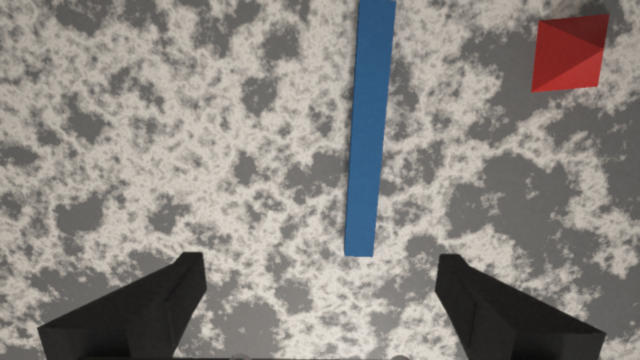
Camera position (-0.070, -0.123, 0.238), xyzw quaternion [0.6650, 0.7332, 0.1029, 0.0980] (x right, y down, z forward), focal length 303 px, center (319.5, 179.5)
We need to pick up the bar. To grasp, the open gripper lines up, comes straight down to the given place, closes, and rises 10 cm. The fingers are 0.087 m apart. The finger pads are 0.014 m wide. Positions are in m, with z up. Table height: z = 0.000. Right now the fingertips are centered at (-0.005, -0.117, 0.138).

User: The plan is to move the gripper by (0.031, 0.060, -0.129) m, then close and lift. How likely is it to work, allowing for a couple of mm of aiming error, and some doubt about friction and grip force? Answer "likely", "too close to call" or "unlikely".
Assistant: likely

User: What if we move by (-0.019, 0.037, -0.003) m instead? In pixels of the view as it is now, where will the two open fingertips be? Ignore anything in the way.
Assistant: (307, 230) and (541, 232)

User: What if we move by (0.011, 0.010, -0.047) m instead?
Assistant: (256, 240) and (418, 241)

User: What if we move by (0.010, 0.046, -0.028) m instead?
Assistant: (322, 265) and (505, 267)

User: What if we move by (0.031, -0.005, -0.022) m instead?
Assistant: (213, 299) and (396, 301)

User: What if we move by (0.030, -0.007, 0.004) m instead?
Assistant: (185, 342) and (407, 344)
